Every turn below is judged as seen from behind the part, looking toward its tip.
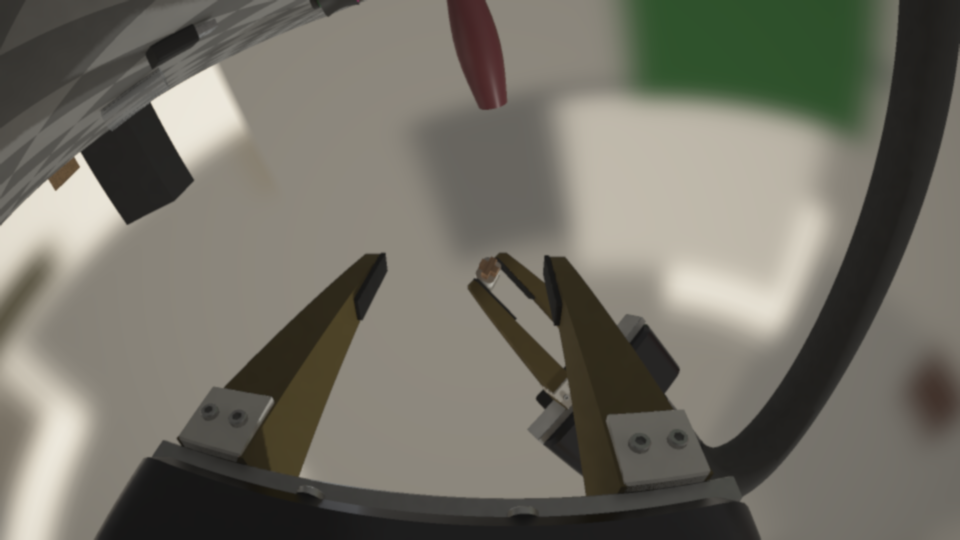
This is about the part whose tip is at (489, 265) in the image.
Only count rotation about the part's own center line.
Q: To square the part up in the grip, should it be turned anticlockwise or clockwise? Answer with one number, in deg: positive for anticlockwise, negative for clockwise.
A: 14
